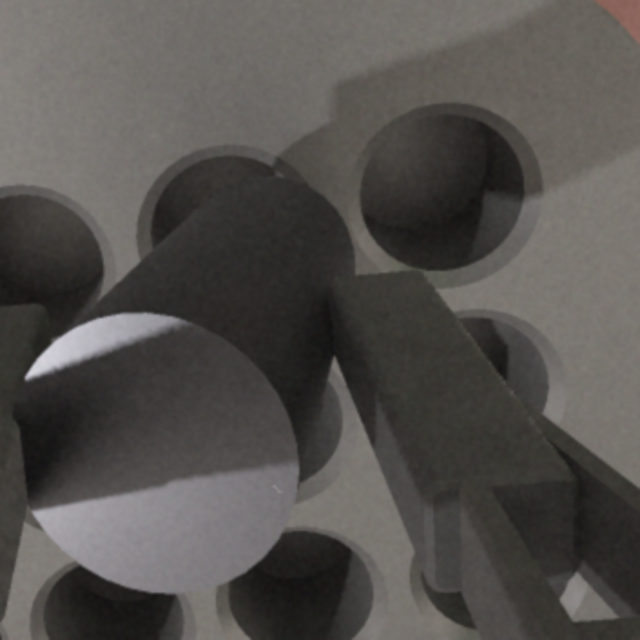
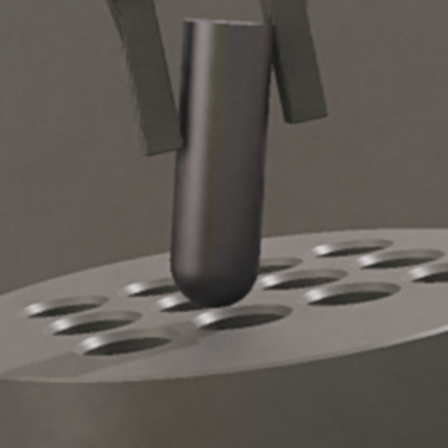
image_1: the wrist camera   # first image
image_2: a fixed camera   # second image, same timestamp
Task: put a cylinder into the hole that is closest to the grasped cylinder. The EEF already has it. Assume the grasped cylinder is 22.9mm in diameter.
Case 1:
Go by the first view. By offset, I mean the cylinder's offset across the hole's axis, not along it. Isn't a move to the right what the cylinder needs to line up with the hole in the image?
No
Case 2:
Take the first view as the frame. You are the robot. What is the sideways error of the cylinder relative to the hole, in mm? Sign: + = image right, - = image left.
+6.7 mm
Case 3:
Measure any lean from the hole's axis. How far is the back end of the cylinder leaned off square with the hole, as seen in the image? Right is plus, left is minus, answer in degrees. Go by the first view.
-11°
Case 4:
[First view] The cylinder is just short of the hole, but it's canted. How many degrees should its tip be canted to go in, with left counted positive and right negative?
+11°
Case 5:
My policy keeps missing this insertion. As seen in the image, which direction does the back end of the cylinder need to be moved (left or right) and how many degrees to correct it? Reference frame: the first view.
Right, 11 degrees
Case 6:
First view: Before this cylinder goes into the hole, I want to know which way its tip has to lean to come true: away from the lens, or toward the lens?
Toward the lens
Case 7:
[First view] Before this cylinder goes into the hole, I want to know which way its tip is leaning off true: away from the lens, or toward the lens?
Away from the lens
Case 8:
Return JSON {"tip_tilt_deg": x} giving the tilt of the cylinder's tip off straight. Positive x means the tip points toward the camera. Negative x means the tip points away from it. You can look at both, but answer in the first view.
{"tip_tilt_deg": -5}
